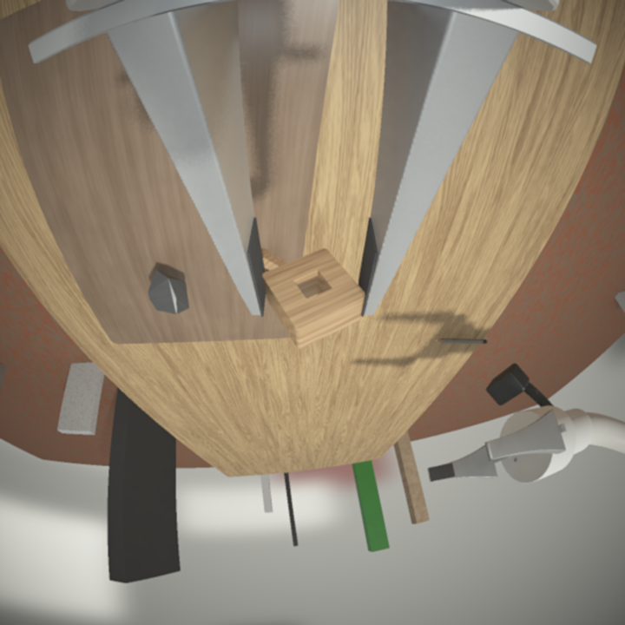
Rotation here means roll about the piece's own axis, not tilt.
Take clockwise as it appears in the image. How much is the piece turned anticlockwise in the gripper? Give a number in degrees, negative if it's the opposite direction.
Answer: 29.9
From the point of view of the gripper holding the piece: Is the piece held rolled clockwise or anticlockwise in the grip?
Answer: anticlockwise
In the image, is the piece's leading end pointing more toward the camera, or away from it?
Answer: away
